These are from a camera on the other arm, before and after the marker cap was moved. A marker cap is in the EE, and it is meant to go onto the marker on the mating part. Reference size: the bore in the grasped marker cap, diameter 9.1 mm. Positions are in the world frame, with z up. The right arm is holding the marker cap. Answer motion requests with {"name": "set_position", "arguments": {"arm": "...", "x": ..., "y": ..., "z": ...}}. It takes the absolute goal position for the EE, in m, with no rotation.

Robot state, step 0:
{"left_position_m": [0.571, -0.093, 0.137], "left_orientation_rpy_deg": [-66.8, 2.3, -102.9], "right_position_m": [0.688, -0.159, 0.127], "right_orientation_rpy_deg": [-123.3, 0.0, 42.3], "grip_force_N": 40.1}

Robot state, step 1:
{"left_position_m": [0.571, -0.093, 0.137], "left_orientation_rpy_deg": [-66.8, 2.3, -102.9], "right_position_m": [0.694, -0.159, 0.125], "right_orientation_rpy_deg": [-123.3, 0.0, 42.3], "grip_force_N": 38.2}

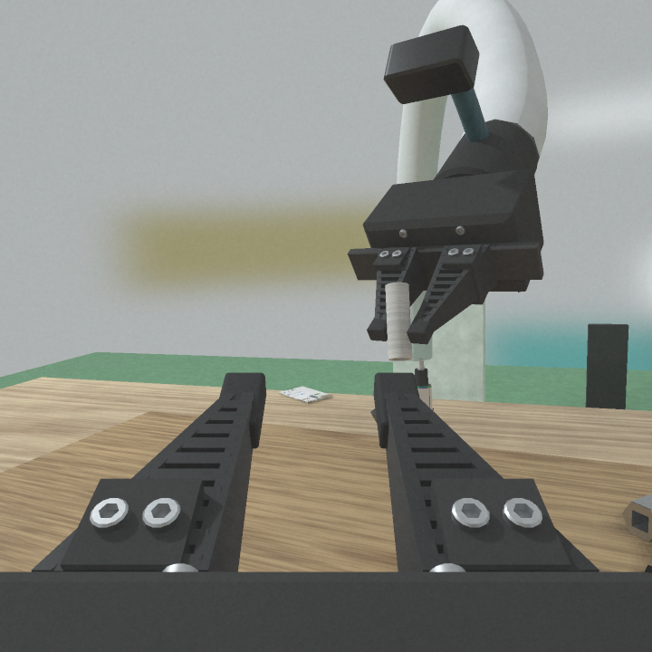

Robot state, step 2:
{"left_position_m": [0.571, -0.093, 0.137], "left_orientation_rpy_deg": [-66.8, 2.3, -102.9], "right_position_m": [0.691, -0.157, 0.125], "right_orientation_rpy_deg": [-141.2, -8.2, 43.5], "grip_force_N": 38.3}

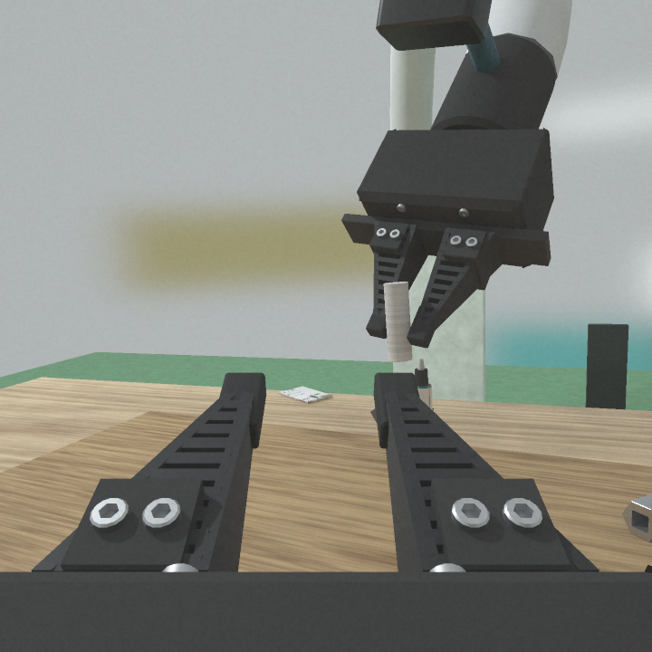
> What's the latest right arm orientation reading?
[-141.2, -8.2, 43.5]

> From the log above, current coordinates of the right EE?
[0.691, -0.157, 0.125]

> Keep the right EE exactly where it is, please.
{"name": "set_position", "arguments": {"arm": "right", "x": 0.691, "y": -0.157, "z": 0.125}}
